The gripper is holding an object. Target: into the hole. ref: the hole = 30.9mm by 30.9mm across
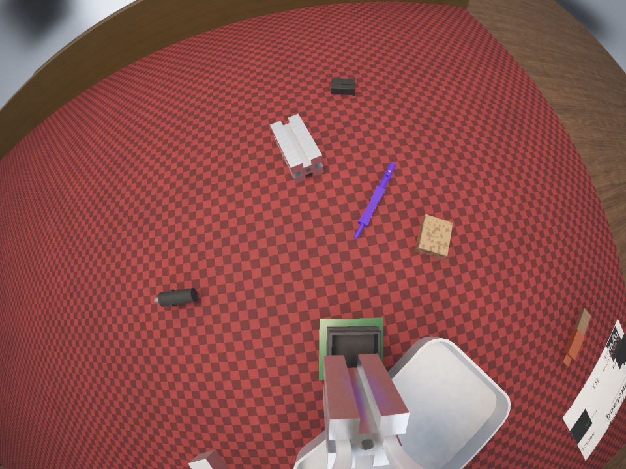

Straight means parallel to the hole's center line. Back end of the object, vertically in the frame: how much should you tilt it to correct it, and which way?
17°, up

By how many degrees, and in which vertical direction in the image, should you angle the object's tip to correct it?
17° down

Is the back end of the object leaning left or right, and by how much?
Right, 4°

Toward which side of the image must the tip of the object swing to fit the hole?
Right

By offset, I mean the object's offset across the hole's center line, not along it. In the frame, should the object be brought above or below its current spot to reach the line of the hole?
Above

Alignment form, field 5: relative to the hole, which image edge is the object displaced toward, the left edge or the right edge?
Left edge

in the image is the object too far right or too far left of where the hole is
too far left

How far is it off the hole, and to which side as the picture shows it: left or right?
4.7 mm to the left
